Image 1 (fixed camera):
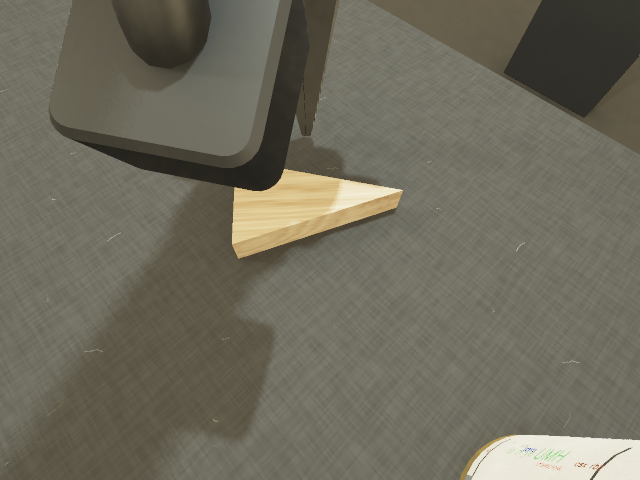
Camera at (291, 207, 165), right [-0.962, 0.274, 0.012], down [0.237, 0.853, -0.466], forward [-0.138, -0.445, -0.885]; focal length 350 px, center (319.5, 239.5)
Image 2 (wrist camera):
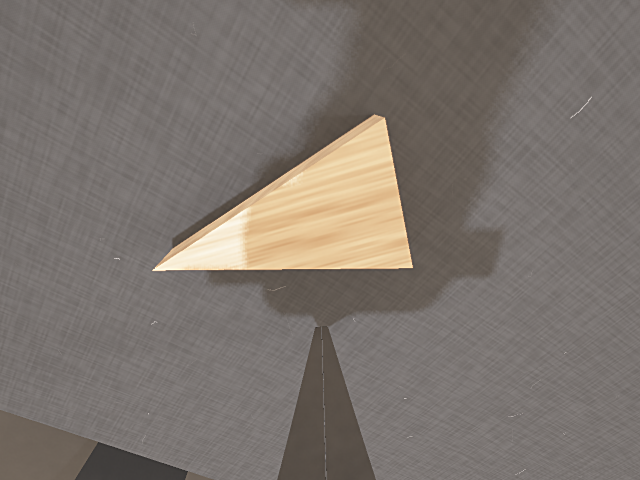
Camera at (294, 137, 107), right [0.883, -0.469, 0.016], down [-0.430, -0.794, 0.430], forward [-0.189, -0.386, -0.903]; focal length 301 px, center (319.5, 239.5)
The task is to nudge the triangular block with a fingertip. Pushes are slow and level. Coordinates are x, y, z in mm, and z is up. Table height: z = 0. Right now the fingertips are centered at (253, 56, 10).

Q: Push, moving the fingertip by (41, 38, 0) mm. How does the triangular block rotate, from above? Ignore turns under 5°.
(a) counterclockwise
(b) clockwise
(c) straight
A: a
